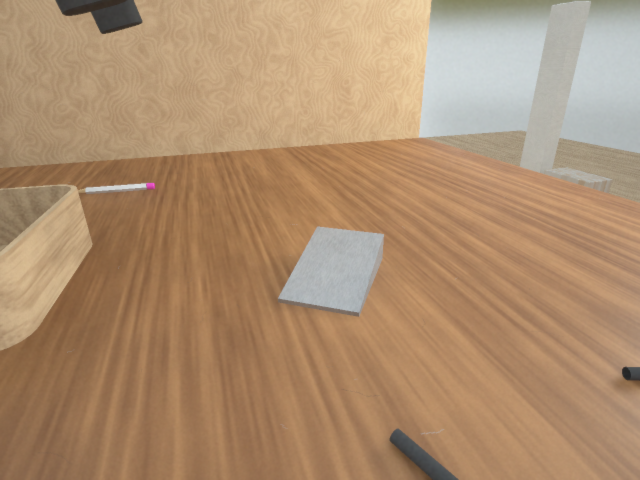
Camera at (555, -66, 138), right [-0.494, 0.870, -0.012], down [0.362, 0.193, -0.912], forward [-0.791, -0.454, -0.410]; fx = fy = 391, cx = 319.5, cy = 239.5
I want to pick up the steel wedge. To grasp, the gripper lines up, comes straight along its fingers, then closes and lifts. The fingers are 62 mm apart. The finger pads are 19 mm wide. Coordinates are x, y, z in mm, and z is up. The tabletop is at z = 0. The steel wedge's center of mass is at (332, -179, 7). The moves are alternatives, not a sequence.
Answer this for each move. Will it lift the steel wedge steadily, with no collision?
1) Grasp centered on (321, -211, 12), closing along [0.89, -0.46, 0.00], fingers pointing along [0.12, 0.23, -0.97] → No.
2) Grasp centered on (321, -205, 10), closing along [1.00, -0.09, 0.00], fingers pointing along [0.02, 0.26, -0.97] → No.
